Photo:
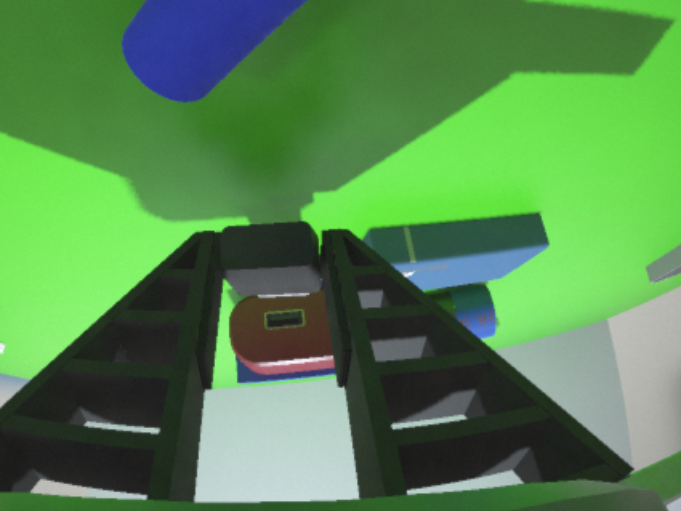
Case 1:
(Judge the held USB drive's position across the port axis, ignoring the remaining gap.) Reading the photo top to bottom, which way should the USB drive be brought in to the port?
Toward the top
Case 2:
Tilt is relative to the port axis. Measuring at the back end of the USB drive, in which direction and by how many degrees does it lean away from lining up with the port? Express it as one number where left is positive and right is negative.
+5°
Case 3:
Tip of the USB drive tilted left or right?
Right
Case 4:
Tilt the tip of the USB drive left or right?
Left
